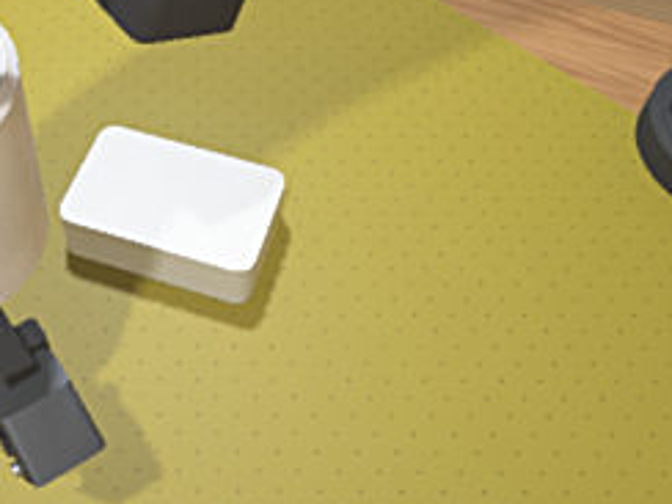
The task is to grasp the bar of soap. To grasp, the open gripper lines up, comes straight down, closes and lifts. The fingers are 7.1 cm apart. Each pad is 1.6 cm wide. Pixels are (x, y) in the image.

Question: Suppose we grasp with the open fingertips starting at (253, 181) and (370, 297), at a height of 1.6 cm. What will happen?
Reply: A finger hits the bar of soap on the way in.
